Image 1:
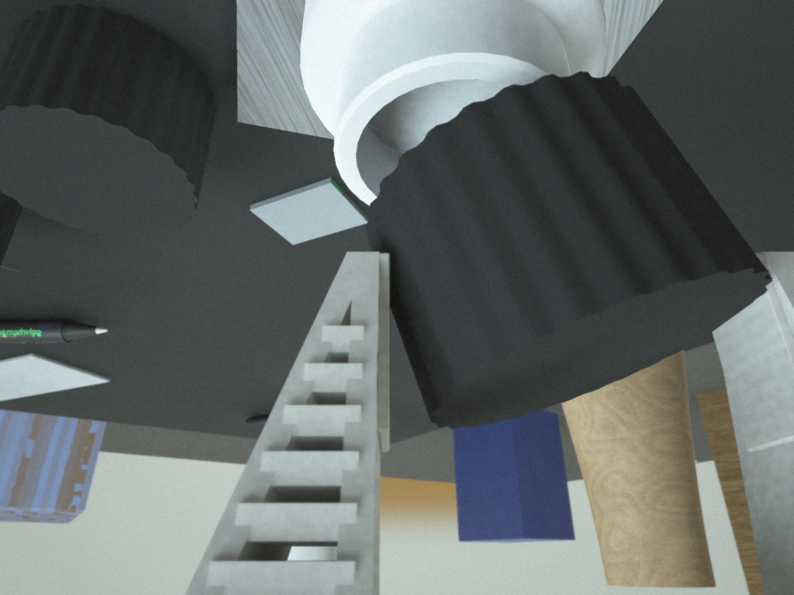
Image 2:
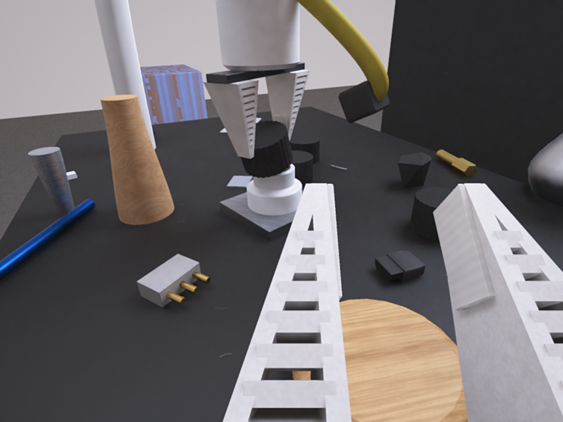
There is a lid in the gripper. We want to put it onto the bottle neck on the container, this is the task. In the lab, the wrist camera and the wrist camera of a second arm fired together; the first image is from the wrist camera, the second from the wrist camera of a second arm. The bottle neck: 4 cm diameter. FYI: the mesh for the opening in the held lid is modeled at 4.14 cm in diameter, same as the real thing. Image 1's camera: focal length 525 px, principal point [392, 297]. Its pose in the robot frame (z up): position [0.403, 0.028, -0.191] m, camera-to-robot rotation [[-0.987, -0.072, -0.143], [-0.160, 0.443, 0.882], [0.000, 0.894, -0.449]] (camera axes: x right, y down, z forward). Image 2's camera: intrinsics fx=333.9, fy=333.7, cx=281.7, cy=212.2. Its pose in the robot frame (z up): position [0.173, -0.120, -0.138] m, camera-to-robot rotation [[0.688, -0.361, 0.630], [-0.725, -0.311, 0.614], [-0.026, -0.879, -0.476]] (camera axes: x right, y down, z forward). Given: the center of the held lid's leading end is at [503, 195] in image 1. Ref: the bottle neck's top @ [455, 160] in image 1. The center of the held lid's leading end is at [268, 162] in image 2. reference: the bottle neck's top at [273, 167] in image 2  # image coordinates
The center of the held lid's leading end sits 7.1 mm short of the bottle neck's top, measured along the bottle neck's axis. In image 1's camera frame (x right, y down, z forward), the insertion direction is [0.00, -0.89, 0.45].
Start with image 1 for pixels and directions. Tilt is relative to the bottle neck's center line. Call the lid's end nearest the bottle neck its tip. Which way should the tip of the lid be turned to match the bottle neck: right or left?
Right

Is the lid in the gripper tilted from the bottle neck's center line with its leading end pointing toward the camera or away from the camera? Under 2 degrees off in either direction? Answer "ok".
Toward

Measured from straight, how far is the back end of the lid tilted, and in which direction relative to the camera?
3.7°, away from the camera

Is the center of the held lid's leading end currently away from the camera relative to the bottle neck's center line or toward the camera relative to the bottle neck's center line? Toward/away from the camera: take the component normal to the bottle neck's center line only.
Away

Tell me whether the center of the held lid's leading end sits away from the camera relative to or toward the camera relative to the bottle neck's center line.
Away

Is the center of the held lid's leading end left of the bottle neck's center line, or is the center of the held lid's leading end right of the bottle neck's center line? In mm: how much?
Right, 7 mm

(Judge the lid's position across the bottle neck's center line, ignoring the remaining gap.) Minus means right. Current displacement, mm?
-7 mm
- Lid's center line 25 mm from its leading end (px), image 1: [574, 333]
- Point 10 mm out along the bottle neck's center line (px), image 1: [458, 209]
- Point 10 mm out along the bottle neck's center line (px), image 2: [273, 157]
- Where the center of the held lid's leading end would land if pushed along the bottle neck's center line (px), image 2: [268, 169]
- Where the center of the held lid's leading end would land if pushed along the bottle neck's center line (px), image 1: [499, 160]

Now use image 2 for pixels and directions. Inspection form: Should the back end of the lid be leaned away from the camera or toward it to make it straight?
The back end should be leaned 14.4° away from the camera.

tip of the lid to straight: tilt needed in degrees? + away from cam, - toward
-14.4°
